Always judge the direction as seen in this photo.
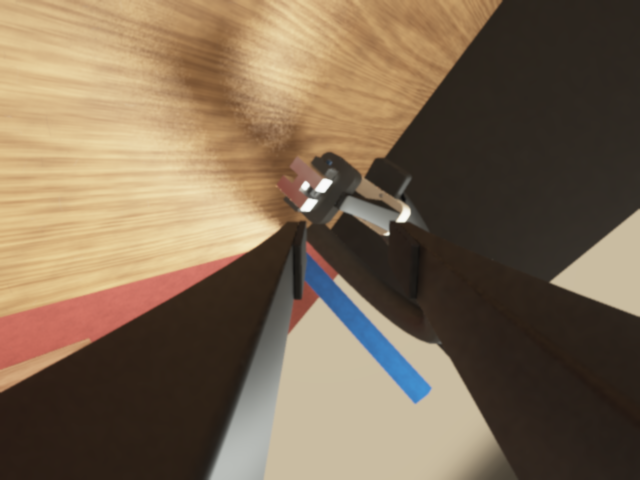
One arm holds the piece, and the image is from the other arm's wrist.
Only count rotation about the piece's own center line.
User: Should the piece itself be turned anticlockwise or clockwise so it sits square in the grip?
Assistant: Anticlockwise

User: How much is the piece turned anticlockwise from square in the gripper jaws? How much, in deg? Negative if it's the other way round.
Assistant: -6
